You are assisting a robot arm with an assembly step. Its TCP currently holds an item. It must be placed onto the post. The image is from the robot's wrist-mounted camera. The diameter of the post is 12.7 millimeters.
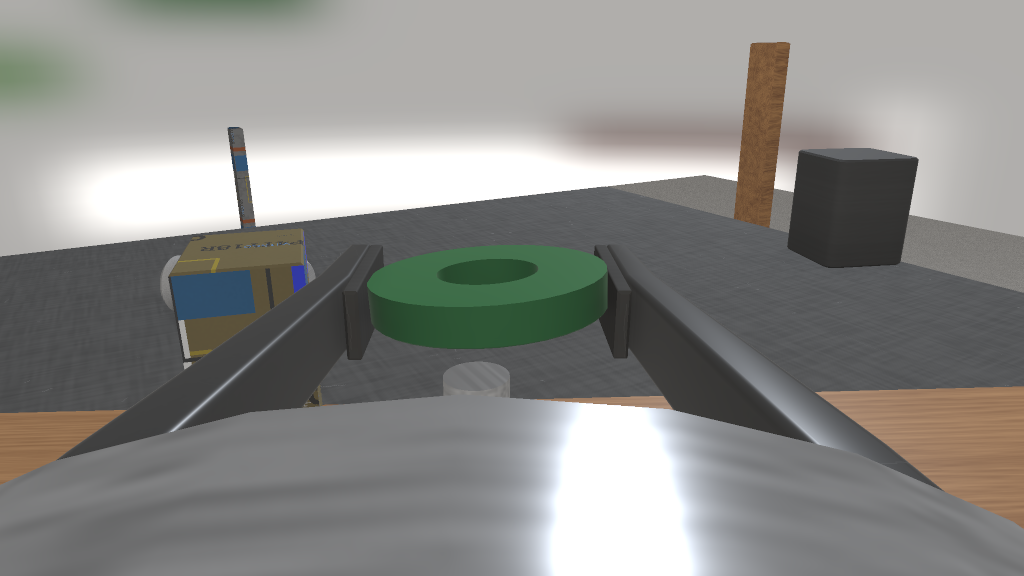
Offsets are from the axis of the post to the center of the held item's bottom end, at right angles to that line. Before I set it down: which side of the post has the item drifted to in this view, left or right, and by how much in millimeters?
Right, 3 millimeters
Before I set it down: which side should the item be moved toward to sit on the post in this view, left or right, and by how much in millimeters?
Left, 3 millimeters
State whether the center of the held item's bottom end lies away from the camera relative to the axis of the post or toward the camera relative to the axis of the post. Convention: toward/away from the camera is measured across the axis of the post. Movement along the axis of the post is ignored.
toward
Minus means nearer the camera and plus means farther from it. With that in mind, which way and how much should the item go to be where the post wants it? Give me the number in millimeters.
+3 mm
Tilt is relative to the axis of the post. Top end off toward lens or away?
away
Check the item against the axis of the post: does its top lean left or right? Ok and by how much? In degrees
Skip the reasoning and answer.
left, 3 degrees
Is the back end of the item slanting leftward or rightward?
It slants leftward.
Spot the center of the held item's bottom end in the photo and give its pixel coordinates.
(490, 307)
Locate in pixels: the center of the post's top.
(476, 375)
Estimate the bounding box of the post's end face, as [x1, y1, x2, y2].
[442, 361, 509, 390]
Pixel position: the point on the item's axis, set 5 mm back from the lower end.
(488, 280)
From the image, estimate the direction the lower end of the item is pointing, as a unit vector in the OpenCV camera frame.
[0.06, 0.96, 0.27]
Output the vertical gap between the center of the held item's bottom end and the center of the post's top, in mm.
15 mm
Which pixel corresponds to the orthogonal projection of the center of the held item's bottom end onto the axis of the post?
(474, 302)
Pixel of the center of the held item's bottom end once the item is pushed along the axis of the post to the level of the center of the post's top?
(491, 382)
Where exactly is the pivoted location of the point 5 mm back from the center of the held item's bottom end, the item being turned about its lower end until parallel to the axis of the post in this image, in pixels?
(489, 281)
